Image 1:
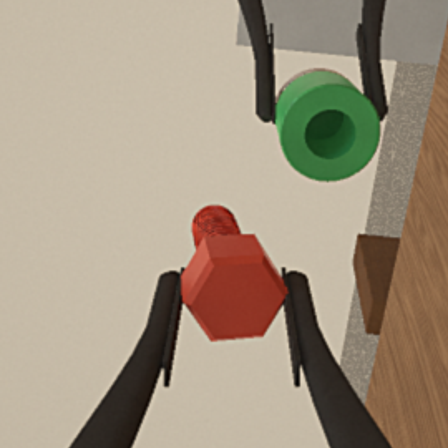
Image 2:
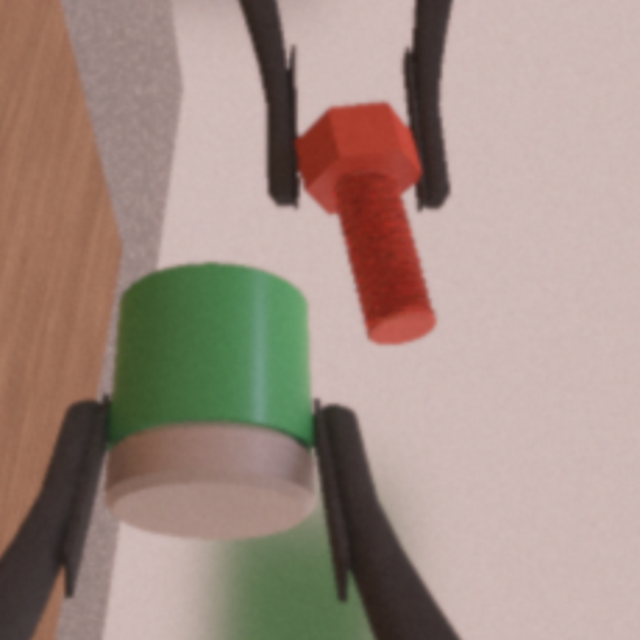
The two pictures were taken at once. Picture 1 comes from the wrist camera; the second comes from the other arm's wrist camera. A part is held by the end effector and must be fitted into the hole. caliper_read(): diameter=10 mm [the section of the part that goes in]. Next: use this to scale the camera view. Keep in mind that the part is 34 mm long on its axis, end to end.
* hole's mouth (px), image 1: x=330, y=134
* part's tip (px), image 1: x=213, y=224
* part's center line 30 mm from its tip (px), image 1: x=234, y=291
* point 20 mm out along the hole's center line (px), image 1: x=345, y=161
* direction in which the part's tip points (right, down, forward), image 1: [-0.16, -0.29, 0.94]
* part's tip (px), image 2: x=402, y=331
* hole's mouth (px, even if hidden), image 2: x=213, y=307
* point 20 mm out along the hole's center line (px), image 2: x=216, y=166
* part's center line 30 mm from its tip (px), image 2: x=355, y=150
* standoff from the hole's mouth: 6.3 mm
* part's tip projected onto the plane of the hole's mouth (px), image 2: x=406, y=374
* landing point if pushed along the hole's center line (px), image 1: x=214, y=214
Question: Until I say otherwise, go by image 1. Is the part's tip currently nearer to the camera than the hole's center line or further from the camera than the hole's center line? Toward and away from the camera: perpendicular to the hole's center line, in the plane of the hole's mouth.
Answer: further
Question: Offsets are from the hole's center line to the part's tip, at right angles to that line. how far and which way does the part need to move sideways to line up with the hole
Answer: 28.1 mm right
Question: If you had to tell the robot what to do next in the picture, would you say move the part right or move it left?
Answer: I'd say move it right.
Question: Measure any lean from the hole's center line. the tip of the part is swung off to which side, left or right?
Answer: left
